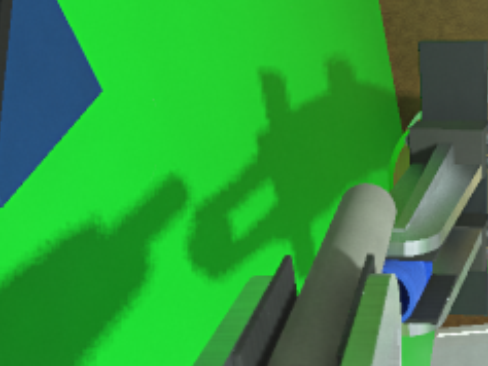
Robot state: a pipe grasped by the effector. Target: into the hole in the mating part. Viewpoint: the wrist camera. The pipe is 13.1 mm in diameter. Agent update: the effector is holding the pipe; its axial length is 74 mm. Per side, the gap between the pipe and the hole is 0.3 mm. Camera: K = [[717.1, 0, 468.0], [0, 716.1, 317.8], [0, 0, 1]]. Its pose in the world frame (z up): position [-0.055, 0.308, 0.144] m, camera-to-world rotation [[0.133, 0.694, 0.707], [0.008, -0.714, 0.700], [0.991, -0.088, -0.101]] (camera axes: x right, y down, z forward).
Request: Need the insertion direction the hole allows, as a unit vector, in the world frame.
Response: [0.35, 0.93, 0.10]
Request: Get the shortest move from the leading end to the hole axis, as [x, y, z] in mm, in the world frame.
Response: [21.8, -8.1, -1.2]
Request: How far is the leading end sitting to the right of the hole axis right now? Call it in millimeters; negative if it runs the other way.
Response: -1.7
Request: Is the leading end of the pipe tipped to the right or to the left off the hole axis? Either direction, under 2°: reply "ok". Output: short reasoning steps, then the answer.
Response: Leading end at (367, 210)
50 mm back along its center line: (330, 319)
If it were straight, that would be at (287, 297)
The difference has a component of 39.1 px to the right
At about 5.61 px/mm, that's 39.1 / 5.61 = 7.0 mm
Its rear end leans asin(7.0 / 50) = 8° that way, so its leading end points to the left
So: Left
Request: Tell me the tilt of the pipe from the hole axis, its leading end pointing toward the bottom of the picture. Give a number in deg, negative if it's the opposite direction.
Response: -5
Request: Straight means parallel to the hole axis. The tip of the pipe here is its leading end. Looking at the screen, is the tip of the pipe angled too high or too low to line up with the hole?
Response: Too high
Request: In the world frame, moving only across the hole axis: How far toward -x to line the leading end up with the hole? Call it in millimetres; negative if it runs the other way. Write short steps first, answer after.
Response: Move to the right ≈ 1.7 mm, along [0.08, -0.13, 0.99]
Move toward the bottom of the picture ≈ 23.2 mm, along [0.93, -0.34, -0.12]
x: 1.7 × 0.08 + 23.2 × 0.93 = 21.7 mm
So: -21.7
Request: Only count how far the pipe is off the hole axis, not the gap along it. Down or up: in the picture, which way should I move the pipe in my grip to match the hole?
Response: down
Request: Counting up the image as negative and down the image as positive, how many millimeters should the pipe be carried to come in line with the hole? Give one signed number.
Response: +23.2 mm
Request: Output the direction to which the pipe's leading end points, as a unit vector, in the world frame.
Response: [0.26, 0.97, -0.03]
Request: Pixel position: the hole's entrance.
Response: (382, 297)
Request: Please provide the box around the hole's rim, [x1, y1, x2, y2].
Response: [356, 272, 409, 322]
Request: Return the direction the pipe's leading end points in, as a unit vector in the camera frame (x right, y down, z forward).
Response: [0.01, -0.51, 0.86]
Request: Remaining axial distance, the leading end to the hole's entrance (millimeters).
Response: 2.3 mm
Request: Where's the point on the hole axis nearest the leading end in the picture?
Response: (380, 301)
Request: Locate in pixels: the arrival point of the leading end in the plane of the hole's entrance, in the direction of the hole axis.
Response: (370, 207)
